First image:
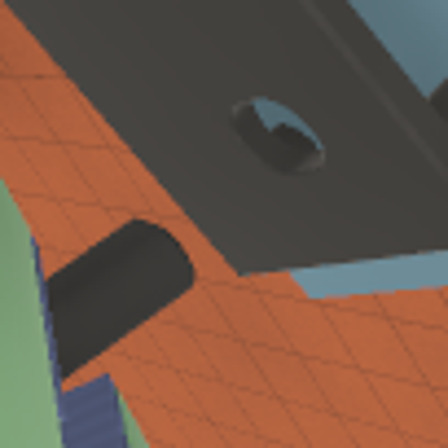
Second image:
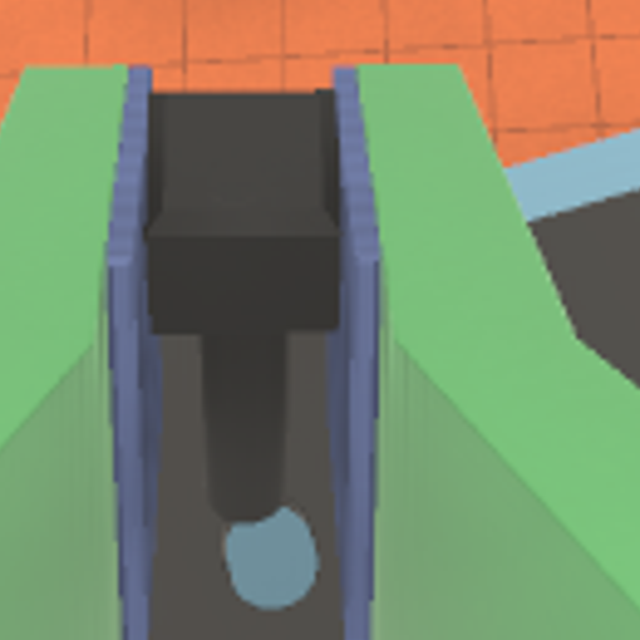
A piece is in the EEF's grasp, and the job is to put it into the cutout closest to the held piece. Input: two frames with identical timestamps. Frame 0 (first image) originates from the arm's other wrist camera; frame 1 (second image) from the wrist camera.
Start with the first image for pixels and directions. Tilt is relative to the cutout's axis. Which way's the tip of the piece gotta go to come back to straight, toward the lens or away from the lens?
Away

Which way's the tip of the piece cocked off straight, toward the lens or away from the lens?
Toward

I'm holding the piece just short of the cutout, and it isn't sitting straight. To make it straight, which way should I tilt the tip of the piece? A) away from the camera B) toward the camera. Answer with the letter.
A

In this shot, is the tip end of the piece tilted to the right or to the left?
It's tilted to the right.

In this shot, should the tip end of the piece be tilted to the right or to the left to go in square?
It should be tilted to the left.

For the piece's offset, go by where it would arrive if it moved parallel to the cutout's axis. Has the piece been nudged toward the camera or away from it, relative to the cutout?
Away from it

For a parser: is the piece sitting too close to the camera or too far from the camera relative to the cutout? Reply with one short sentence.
It is too far from the camera.
